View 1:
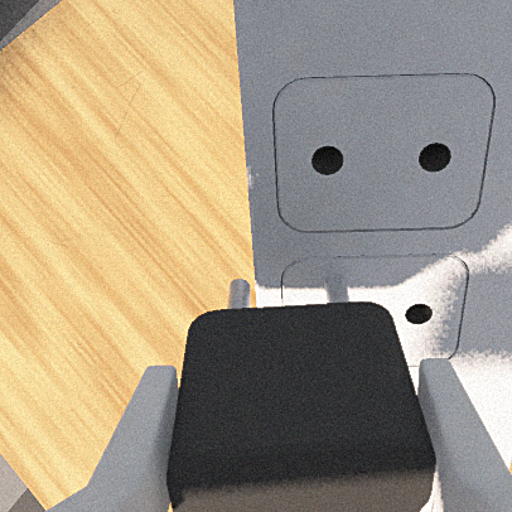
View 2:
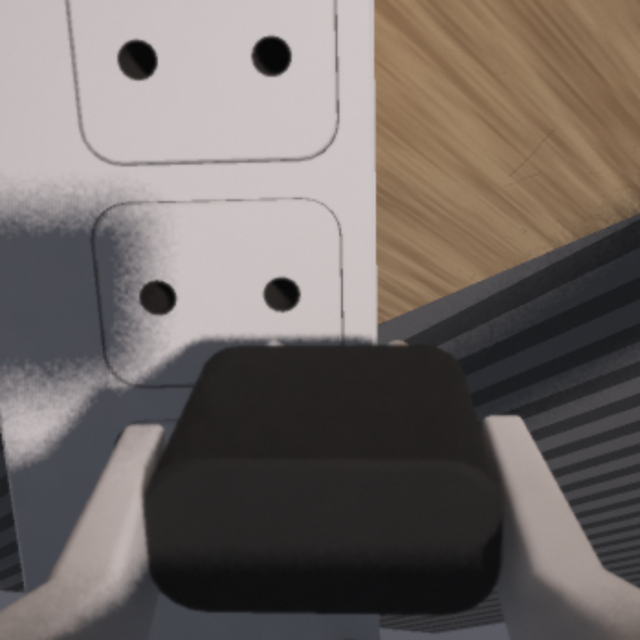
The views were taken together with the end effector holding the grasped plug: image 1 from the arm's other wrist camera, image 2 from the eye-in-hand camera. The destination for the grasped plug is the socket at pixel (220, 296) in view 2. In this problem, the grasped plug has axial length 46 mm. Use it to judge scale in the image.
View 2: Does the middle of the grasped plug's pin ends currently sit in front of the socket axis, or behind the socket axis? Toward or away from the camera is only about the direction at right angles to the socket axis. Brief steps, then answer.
View 2: tip at x=335, y=352, socket at x=220, y=296
View 1: tip at x=287, y=283, socket at x=373, y=315
Let g be the gap along the axis, d the offset away from view 2's camera, and s the offset to the right in view 2
s ≈ 18.9 mm
In view 2 it looks 2.0 mm out along the axis: 0.36 g + 0.91 d - 0.21 s = 2.0
In view 1 it looks -8.9 mm out along the axis: 0.66 g - 0.71 d - 0.26 s = -8.9
Solving: g = 0.7 mm, d = 6.3 mm
Answer: Behind
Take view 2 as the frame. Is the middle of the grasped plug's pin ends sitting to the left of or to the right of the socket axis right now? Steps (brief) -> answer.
Tip at x=335, y=352, socket at x=220, y=296
Gap along the axis ≈ 0.7 mm
Pushed straight in, it lands at x=335, y=350
Its miss has a component of 122.2 px to the right
Scale that way ≈ 6.46 px/mm
Offset = 122.2 / 6.46 = 18.9 mm
Answer: Right
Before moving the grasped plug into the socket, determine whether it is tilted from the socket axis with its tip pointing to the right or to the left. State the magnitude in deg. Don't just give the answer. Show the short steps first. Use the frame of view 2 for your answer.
Tip at x=335, y=352
30 mm back along its center line: x=327, y=456
If it were straight, that would be at x=340, y=456
The difference has a component of 12.9 px to the left
At about 8.49 px/mm, that's 12.9 / 8.49 = 1.5 mm
Its tail end leans asin(1.5 / 30) = 3° that way, so its tip points to the right
Answer: 3° right
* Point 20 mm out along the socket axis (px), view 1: x=386, y=388
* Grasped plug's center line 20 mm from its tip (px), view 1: x=292, y=354
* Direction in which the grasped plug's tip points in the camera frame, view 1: [-0.06, -0.50, 0.86]
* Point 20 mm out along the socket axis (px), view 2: x=200, y=348
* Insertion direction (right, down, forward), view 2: [0.00, -0.25, 0.97]
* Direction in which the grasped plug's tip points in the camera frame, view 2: [0.05, -0.25, 0.97]
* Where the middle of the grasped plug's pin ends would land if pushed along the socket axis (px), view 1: x=287, y=281
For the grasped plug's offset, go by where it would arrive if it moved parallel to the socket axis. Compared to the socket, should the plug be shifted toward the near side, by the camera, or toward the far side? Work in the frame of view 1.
Toward the far side, 10.8 mm.
